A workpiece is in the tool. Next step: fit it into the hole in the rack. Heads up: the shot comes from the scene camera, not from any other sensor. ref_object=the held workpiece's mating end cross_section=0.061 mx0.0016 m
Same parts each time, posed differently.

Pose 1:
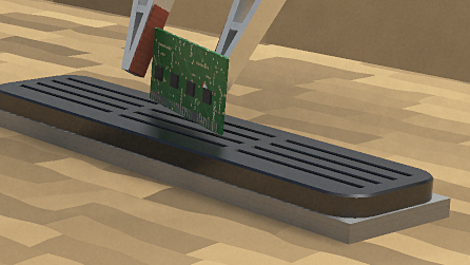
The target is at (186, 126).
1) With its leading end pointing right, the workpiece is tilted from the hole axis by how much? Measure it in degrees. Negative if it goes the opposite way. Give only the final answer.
-2
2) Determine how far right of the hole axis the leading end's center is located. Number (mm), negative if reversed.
-1
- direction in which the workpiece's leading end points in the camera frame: [-0.06, 0.97, 0.25]

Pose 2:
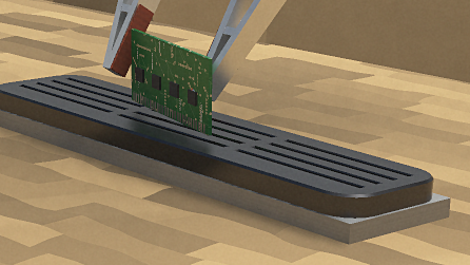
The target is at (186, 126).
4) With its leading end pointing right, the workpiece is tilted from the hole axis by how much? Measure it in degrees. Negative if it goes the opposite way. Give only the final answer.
2
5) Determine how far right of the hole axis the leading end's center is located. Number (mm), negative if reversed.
-7
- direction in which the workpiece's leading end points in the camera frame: [0.01, 0.96, 0.28]

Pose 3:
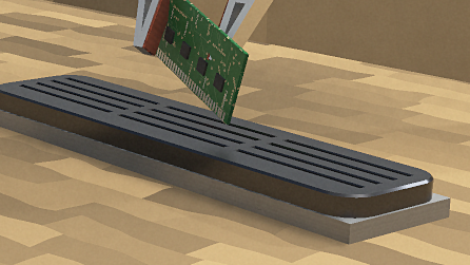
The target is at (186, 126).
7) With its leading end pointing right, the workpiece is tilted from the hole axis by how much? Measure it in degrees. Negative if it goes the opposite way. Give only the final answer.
-11
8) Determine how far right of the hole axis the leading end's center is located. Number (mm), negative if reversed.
1
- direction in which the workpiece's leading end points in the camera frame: [-0.21, 0.88, 0.43]

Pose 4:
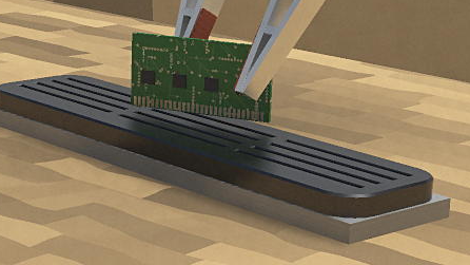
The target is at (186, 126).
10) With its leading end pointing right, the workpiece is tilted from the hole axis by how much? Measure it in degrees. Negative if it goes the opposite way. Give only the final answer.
1
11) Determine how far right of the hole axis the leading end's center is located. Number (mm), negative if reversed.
5
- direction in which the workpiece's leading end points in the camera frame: [-0.02, 0.97, 0.23]

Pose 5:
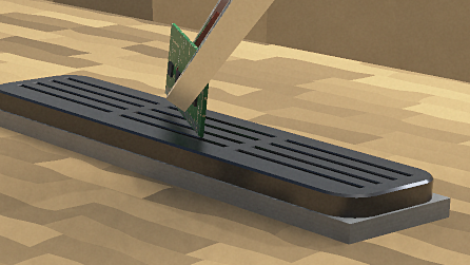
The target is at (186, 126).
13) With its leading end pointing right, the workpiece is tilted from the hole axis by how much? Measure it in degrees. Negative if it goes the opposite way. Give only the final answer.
-3
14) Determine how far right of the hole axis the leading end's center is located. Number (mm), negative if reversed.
-2
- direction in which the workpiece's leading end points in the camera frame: [-0.08, 0.95, 0.29]

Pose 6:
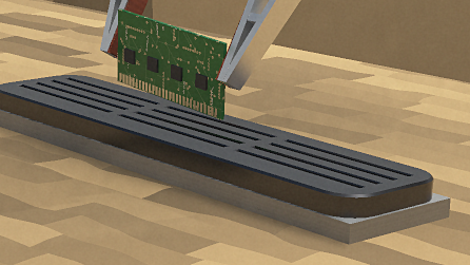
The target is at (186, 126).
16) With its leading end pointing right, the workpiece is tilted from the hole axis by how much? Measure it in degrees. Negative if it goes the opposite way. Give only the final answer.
1
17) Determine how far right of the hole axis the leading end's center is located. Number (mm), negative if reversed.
-8
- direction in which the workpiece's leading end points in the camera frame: [-0.01, 0.94, 0.34]

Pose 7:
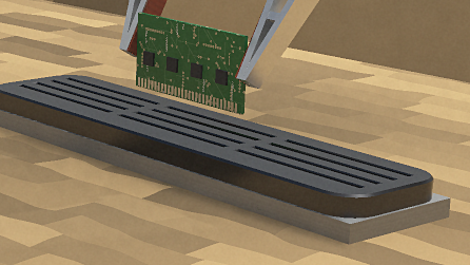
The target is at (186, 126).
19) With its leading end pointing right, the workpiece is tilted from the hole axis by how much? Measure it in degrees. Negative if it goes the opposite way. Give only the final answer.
0
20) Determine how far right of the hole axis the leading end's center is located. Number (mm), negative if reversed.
0
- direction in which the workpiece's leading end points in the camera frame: [-0.03, 0.97, 0.24]
